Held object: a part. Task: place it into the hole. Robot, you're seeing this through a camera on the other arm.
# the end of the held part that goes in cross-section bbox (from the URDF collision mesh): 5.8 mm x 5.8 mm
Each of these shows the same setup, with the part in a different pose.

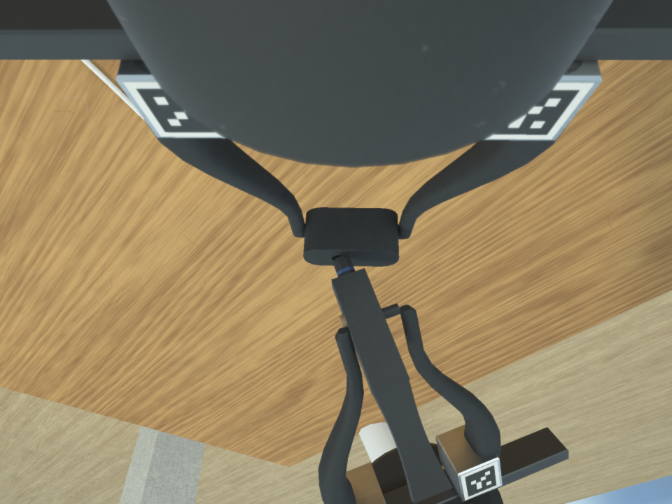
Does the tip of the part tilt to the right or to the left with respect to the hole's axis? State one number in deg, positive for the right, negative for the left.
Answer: -21
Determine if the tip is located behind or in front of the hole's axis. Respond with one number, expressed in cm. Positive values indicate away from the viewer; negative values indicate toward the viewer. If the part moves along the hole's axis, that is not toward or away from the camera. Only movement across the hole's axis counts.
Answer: -0.43
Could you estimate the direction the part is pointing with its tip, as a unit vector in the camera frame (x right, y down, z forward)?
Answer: [-0.34, -0.87, 0.36]
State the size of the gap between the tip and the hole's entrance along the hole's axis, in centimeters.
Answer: 0.17 cm

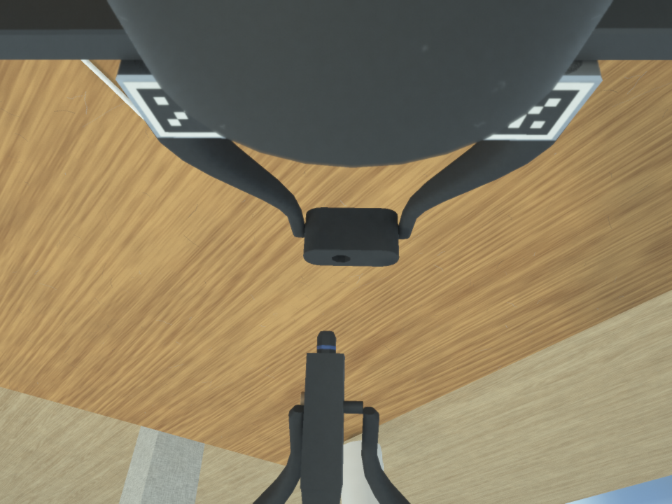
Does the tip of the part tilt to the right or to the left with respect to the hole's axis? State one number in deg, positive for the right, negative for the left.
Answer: 0
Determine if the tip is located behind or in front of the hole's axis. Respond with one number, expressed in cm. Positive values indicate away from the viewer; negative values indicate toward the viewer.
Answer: -0.08
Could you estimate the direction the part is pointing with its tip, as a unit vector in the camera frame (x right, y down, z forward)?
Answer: [0.02, -0.93, 0.36]
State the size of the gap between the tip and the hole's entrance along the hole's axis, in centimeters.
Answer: 2.55 cm

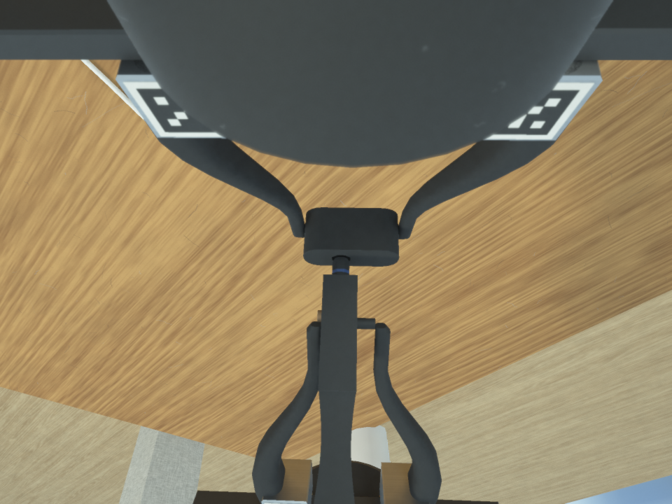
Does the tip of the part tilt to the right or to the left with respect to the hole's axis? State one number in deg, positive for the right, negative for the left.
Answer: 0
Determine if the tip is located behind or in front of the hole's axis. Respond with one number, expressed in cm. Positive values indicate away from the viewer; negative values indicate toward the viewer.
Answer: 0.00
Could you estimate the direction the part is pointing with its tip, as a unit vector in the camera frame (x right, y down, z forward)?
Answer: [0.03, -0.92, 0.40]
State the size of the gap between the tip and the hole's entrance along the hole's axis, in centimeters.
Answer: 0.02 cm

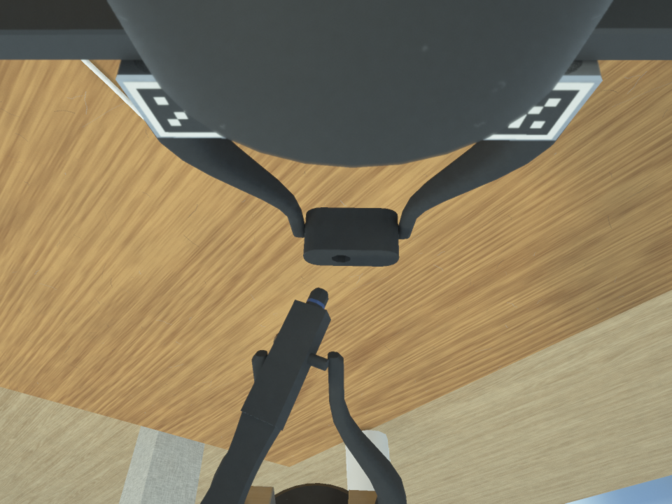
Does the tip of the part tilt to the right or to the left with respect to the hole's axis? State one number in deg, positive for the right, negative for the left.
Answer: 21
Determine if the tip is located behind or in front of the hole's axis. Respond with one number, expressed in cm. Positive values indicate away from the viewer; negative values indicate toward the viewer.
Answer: -0.03
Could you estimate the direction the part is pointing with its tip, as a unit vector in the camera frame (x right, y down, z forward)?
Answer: [0.38, -0.82, 0.43]
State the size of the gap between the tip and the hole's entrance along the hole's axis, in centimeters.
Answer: 1.18 cm

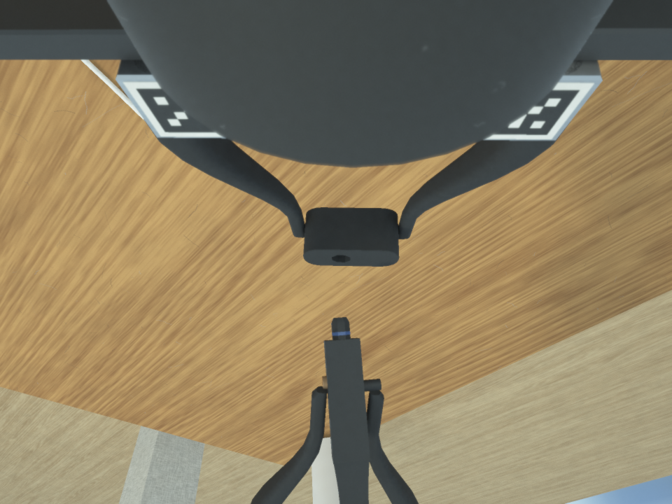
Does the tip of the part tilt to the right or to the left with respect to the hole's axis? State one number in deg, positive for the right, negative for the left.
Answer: -6
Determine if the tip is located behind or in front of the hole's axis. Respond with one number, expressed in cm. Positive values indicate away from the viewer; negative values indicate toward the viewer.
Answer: 0.22
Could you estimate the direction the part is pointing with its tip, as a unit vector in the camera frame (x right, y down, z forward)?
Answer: [-0.08, -0.98, 0.17]
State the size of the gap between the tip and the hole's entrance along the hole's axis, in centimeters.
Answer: 1.99 cm

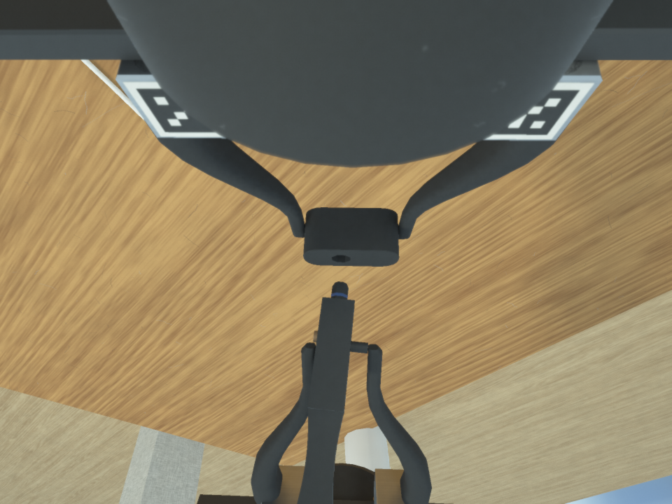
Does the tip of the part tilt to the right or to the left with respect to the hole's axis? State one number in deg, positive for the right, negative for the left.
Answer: 5
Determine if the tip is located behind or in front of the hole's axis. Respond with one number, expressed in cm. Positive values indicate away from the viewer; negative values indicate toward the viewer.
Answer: 1.07
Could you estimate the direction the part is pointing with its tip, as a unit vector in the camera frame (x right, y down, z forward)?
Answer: [0.11, -0.89, 0.44]
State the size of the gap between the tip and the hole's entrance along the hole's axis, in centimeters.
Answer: 0.53 cm

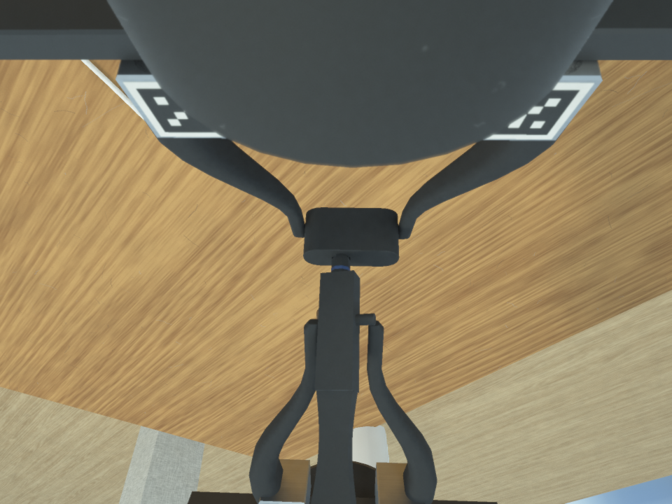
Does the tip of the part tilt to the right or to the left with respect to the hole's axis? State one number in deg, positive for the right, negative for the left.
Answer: 0
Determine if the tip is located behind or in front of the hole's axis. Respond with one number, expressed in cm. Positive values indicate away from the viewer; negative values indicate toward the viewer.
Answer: -0.29
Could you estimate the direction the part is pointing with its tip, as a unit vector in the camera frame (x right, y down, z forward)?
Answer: [0.03, -0.92, 0.40]
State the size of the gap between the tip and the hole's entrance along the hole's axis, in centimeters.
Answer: 0.02 cm

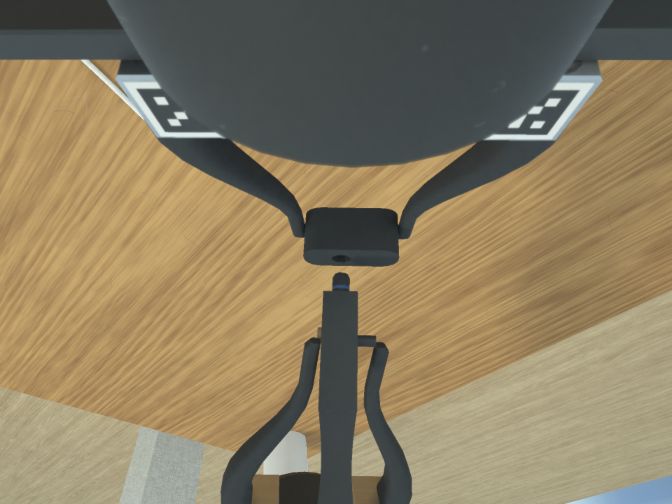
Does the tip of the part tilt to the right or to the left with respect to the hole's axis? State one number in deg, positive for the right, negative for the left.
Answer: 0
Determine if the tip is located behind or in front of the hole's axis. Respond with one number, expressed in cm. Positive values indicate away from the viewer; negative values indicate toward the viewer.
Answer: 0.00
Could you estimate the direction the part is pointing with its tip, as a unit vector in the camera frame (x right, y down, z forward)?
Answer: [0.03, -0.92, 0.40]
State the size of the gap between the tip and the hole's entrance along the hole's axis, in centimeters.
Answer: 0.58 cm
